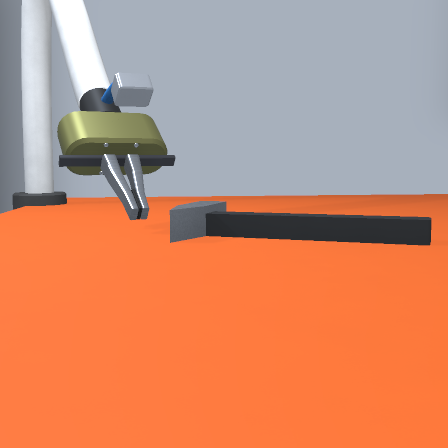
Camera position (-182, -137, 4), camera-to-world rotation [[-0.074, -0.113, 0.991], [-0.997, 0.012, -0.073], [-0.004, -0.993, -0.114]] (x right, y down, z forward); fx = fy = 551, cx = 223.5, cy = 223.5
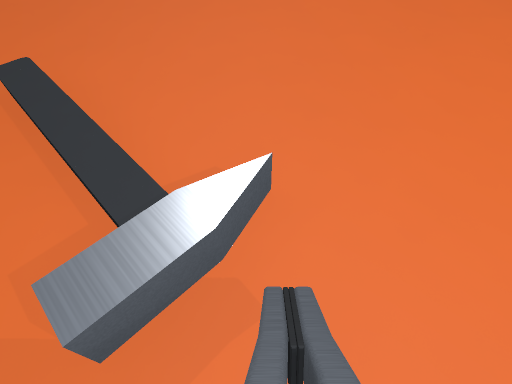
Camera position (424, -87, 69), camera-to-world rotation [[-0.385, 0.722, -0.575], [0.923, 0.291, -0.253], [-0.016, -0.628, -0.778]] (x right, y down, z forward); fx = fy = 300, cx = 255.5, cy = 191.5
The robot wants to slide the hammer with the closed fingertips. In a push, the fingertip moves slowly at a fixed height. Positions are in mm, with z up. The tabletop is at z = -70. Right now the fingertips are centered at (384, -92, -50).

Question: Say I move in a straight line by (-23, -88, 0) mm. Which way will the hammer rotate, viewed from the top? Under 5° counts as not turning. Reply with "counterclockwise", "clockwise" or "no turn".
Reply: counterclockwise

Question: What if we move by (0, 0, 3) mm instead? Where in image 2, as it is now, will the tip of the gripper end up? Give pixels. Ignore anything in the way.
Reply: (288, 302)

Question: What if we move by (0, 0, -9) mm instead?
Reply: (286, 312)

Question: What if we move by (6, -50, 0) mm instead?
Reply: (168, 273)

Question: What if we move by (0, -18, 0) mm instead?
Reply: (245, 288)
